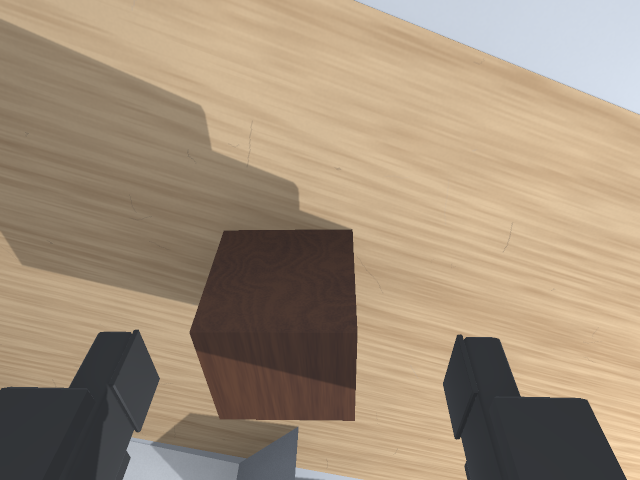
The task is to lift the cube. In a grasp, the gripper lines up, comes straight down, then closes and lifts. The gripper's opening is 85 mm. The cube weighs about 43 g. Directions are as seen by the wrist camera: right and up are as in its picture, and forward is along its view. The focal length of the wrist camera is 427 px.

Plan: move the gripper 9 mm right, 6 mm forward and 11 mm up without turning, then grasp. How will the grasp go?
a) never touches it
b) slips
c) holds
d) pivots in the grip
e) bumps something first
c

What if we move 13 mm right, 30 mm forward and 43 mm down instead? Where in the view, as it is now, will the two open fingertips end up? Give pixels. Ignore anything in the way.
[220, 453] and [461, 458]

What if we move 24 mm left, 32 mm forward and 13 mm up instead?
[118, 294] and [353, 297]

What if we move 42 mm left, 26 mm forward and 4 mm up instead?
[61, 324] and [304, 327]

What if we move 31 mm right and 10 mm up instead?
[258, 321] and [560, 326]

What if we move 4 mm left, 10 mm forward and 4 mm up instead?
[150, 334] and [427, 338]

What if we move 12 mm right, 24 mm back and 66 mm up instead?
[162, 97] and [534, 96]

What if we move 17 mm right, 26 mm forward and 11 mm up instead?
[229, 304] and [476, 307]
